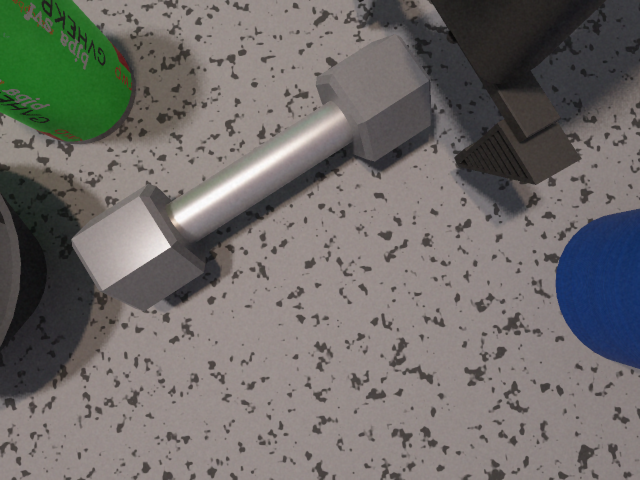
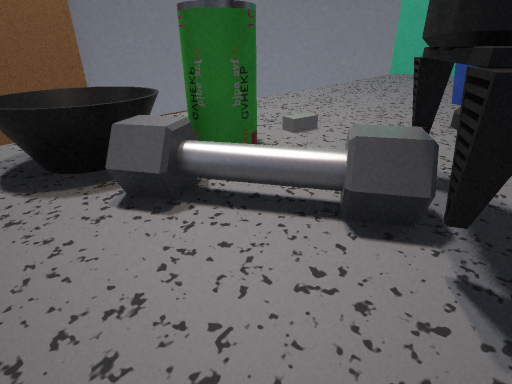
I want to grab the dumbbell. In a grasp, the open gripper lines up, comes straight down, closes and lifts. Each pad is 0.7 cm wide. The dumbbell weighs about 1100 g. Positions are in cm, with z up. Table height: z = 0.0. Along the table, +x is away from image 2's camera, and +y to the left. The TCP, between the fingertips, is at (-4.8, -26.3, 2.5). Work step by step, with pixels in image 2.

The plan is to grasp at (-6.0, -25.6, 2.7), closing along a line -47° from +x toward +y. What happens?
Open fingertips: (385, 215) and (462, 158)
Their height above the table: 2.7 cm
Way in: clear.
The fingers overlap it by 2.0 cm from their tips.
They meet a corner or a slope.
That's too steep for friction to hold.
Answer: It slips out as the fingers close.
